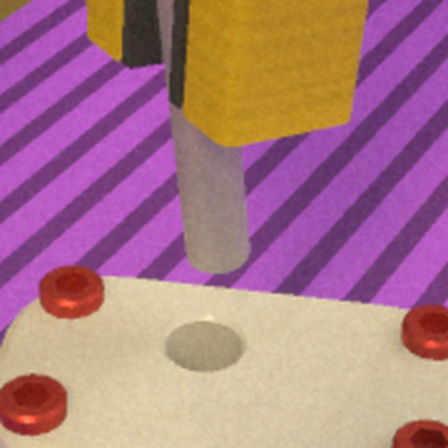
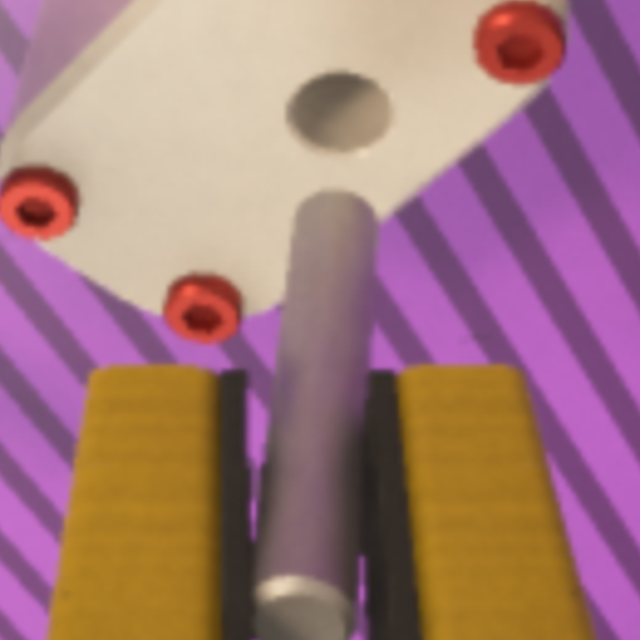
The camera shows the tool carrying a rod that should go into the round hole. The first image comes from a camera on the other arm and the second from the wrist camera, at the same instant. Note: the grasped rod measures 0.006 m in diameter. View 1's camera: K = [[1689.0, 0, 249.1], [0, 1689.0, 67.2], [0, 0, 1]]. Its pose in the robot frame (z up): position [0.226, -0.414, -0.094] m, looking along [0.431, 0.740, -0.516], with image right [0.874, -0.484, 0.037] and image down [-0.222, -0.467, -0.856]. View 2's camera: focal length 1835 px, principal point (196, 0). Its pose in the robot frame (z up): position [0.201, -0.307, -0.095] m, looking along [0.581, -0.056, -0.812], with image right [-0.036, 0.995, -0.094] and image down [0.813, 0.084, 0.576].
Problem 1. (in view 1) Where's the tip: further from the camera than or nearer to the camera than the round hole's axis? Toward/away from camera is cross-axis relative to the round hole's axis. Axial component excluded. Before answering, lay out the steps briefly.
View 1: tip at (218, 256), round hole at (204, 342)
View 2: tip at (336, 220), round hole at (341, 116)
Let g be the gap along the axis, d the offset away from view 1's camera, and s the offset to the right in view 1
s ≈ 1.1 mm
In view 1 it looks 8.1 mm out along the axis: 0.76 g + 0.65 d = 8.1
In view 2 it looks 0.0 mm across the axis (right is positive): 0.85 d - 0.52 s = 0.0
Solving: g = 10.1 mm, d = 0.7 mm
=> Further

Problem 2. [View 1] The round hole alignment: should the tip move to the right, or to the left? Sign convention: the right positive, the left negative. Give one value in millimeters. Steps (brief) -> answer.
Tip at (218, 256), round hole at (204, 342)
Gap along the axis ≈ 10.1 mm
Pushed straight in, it lands at (215, 338)
Its miss has a component of 11.6 px to the right
Scale that way ≈ 10.26 px/mm
Offset = 11.6 / 10.26 = 1.1 mm
=> -1.1

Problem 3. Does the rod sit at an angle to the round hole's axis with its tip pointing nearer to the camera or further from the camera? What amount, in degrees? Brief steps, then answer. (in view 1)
If it were straight, the rod would be seen about 53° from end-on
It's seen about 48° from end-on
Its back end leans 53 - 48 = 5° nearer to the camera, so its tip points further from the camera
=> Further, 5°

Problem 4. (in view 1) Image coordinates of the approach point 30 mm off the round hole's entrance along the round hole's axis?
(211, 80)

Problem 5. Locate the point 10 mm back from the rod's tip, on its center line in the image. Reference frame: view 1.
(210, 175)

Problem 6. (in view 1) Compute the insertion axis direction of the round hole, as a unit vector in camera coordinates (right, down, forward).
[-0.04, 0.86, 0.52]

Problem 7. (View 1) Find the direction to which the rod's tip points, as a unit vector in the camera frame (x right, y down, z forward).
[0.06, 0.80, 0.59]

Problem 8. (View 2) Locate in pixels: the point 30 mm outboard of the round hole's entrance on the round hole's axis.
(327, 423)

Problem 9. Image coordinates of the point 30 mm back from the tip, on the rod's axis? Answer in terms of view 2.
(308, 522)

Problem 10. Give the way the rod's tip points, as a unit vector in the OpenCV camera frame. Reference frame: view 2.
[0.12, -0.46, 0.88]

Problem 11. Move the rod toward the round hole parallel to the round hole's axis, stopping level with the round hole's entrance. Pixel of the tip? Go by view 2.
(340, 129)

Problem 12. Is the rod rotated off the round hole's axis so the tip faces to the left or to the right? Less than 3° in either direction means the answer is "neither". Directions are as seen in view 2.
neither

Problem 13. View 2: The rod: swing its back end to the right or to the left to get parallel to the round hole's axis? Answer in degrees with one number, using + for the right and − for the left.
1
